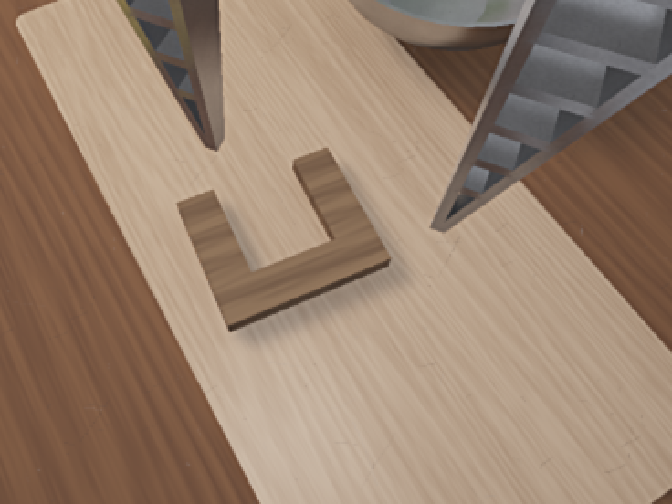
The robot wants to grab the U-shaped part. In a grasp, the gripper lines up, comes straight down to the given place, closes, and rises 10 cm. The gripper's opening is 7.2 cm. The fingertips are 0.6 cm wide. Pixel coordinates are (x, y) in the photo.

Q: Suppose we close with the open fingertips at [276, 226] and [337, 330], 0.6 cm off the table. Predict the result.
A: It's held firmly, and lifts cleanly.
